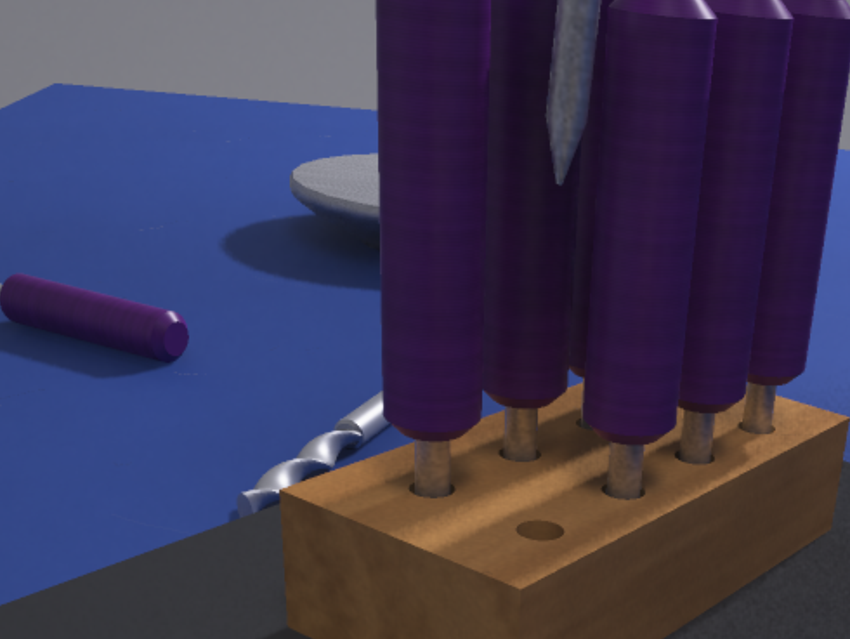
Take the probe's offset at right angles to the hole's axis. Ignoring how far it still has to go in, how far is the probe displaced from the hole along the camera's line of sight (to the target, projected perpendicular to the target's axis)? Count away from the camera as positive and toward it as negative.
+4 mm
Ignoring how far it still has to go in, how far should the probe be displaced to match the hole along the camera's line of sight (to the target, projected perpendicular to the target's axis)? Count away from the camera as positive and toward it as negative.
-4 mm
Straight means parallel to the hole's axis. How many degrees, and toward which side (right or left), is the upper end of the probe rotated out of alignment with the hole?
4° to the right
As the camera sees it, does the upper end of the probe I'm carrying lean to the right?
Yes
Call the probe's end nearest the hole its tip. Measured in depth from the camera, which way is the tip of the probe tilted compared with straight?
Toward the camera
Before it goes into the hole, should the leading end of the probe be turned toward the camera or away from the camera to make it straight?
away
